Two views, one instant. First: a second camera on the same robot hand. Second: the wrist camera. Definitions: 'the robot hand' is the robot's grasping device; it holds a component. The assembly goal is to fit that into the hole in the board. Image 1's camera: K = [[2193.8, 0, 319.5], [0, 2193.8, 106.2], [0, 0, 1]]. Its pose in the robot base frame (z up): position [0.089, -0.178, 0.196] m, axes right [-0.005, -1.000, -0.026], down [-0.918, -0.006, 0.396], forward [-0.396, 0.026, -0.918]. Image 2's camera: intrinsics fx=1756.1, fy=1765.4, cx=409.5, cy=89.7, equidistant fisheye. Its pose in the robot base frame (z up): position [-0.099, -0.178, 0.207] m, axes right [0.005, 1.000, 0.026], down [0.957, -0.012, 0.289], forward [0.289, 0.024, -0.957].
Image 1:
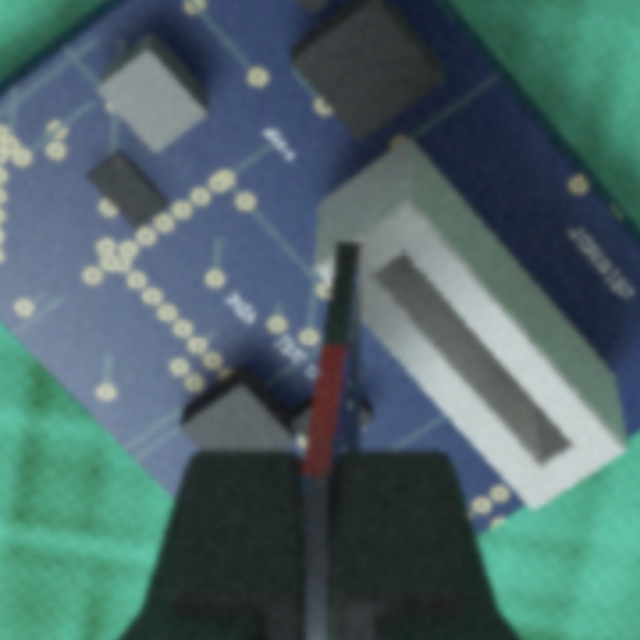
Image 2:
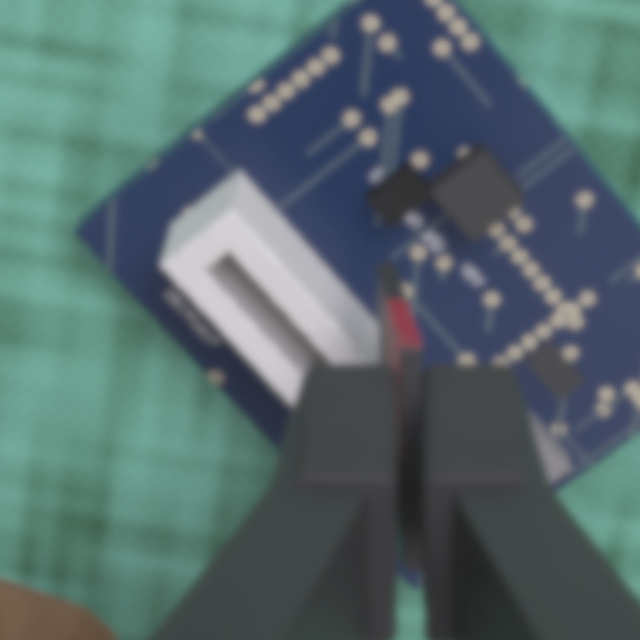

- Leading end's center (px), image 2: (387, 361)
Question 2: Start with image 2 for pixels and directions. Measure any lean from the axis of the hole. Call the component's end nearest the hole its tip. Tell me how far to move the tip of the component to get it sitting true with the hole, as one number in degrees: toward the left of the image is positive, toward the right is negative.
-3°
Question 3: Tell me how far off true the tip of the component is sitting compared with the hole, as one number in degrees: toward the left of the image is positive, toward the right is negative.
3°
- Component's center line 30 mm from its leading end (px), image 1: (318, 578)
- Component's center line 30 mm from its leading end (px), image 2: (410, 455)
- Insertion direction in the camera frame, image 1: [0.03, -0.40, 0.92]
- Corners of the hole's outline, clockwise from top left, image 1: (371, 275), (404, 253), (573, 445), (541, 466)
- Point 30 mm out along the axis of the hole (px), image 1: (488, 552)
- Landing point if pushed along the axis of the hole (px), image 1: (349, 340)
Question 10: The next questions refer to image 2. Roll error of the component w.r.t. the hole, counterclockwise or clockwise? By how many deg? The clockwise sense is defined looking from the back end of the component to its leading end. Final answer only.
Clockwise, 39°
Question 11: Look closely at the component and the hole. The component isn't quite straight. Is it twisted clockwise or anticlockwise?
clockwise
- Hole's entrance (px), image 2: (288, 340)
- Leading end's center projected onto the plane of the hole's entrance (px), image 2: (386, 355)
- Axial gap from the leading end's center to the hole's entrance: 0.17 cm
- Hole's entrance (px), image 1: (474, 361)
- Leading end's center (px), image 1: (349, 349)
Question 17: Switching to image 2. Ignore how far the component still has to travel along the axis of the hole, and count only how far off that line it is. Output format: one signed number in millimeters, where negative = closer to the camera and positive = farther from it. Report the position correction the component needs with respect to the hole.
-1.6
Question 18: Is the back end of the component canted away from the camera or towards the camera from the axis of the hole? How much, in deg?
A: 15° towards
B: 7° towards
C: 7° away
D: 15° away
B
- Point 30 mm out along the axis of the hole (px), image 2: (277, 465)
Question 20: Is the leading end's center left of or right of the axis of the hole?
Right
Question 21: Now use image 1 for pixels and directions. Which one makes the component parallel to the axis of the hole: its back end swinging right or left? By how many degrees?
Right, 4°
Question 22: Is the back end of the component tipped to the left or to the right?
left
